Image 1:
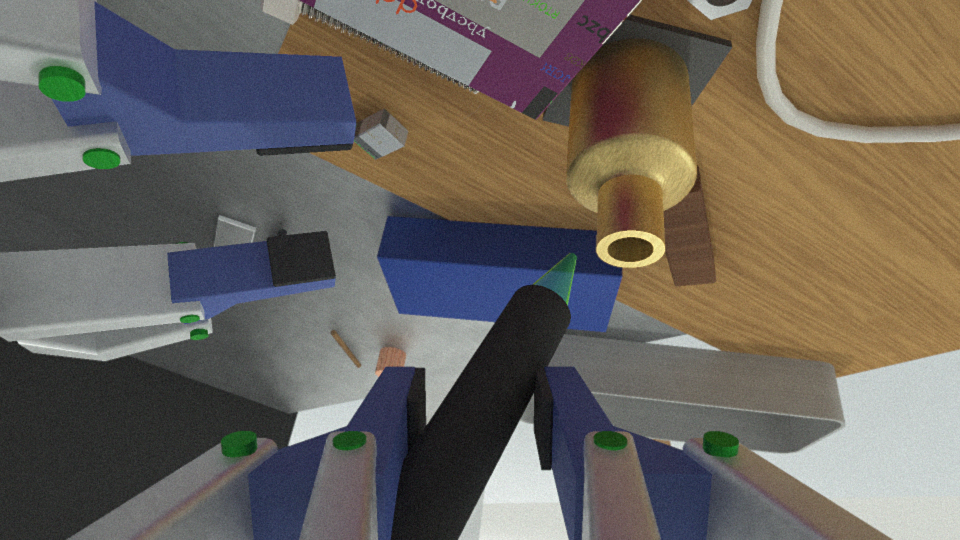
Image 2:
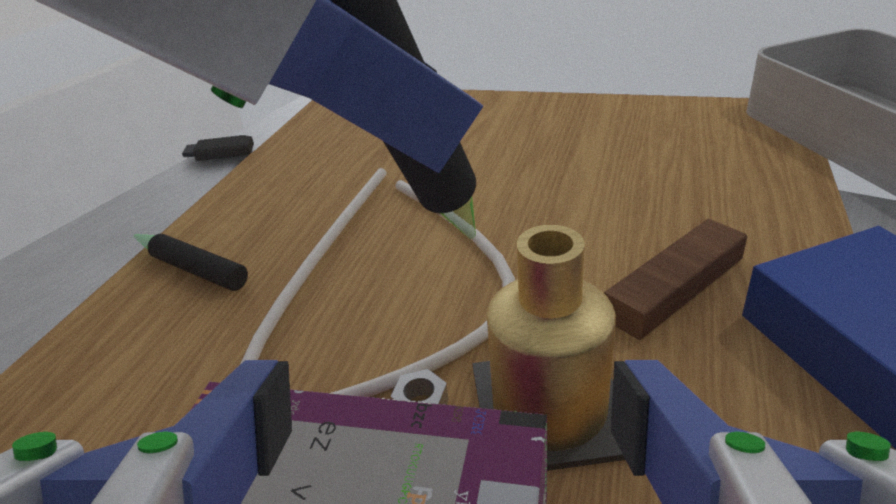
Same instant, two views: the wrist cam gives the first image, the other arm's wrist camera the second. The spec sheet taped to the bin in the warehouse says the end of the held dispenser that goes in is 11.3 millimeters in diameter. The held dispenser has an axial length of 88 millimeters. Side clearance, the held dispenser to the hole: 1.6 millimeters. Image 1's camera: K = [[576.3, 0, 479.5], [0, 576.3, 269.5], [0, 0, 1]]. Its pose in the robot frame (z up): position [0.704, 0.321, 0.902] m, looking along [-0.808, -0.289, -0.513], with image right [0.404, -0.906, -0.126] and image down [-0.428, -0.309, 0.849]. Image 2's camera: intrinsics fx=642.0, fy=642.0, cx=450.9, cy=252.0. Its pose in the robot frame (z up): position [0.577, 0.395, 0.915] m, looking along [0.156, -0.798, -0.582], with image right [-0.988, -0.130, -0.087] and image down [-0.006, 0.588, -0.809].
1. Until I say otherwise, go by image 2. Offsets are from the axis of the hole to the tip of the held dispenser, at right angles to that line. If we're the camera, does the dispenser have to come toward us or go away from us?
away from us
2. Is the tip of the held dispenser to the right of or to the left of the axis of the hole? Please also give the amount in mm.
22 mm left
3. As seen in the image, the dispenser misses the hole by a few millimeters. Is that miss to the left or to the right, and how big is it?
To the left, 22 mm
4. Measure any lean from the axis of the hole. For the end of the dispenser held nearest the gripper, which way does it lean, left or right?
left
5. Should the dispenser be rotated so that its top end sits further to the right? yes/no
yes
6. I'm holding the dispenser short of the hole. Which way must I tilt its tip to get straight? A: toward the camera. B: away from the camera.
A
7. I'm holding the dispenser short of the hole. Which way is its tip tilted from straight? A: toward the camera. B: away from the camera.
B
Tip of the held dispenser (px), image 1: (572, 256)
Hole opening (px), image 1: (630, 249)
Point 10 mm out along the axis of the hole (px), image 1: (630, 276)
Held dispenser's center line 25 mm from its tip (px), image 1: (536, 317)
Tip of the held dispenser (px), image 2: (471, 235)
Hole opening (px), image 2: (550, 243)
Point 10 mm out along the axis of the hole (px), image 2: (550, 216)
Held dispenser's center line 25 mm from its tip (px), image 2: (443, 180)
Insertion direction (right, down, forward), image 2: [0.09, 0.81, 0.58]
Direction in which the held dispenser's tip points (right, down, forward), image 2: [0.29, 0.47, 0.83]
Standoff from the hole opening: 25 mm
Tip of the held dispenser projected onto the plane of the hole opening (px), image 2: (478, 309)
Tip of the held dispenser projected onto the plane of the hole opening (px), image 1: (576, 179)
